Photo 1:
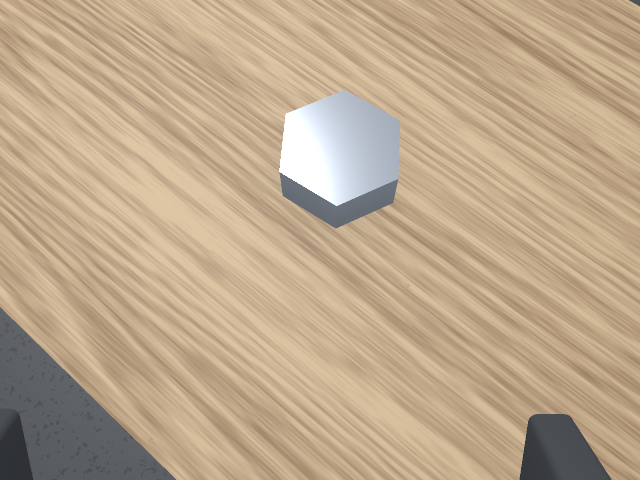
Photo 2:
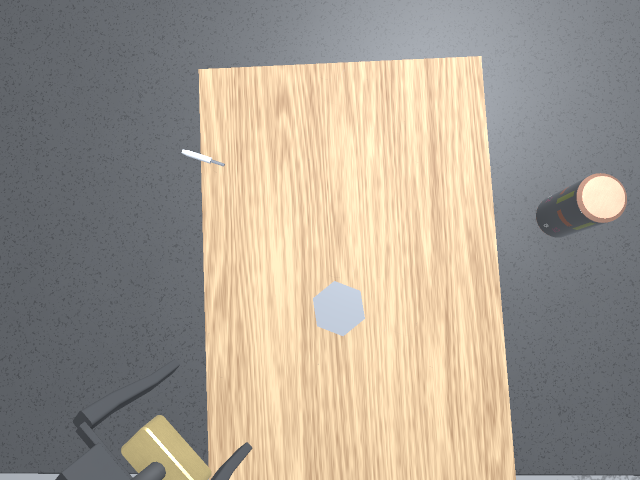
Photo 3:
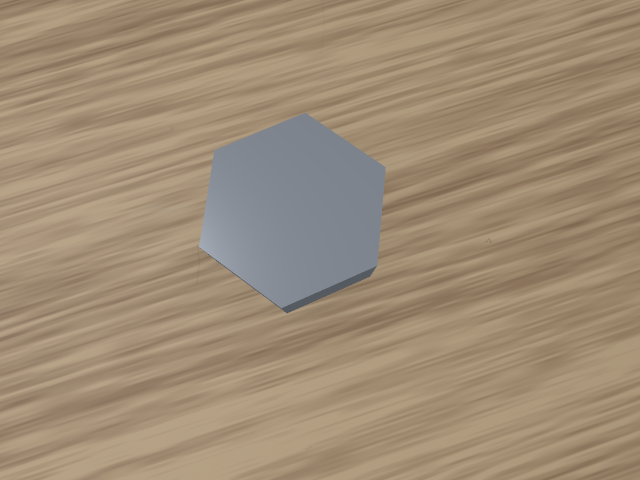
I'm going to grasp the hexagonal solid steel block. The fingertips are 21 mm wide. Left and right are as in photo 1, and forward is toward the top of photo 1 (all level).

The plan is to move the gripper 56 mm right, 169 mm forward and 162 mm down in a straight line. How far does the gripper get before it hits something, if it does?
About 206 mm
